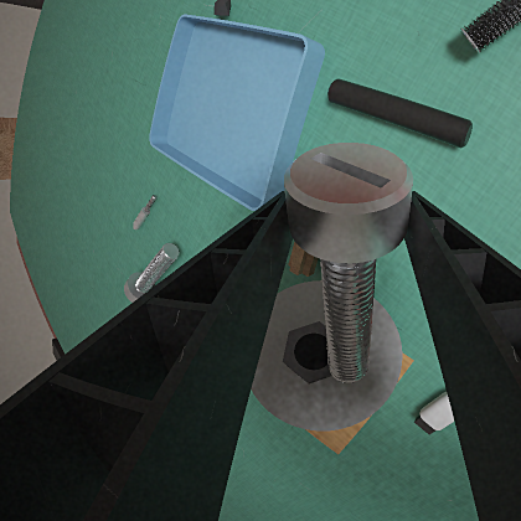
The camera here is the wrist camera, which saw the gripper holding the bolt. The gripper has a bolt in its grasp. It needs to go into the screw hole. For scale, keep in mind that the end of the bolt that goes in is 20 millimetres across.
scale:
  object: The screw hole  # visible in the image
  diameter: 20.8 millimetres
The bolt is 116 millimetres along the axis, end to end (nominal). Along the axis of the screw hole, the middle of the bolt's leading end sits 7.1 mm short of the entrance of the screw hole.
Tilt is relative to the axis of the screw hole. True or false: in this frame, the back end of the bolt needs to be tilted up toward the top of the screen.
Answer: False
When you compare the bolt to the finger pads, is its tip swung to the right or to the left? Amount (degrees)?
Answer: 0°
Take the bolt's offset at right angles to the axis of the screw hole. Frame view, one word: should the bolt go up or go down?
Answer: up
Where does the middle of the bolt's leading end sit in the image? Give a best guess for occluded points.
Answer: x=348, y=367
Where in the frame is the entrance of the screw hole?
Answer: x=313, y=351
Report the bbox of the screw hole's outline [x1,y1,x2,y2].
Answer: [294, 333, 333, 370]
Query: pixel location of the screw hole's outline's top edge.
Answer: x=314, y=333
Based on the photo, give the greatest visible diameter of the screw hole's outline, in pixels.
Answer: 39
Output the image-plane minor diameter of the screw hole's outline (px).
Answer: 37
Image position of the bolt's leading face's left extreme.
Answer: x=330, y=367
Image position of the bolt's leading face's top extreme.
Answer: x=348, y=352
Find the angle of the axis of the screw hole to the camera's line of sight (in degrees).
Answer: 12
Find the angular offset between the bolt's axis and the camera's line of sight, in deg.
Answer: 28
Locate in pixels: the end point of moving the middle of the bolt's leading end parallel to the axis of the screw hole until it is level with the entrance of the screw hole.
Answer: x=348, y=369
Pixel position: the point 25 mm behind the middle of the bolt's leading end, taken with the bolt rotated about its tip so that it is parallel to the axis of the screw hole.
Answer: x=348, y=359
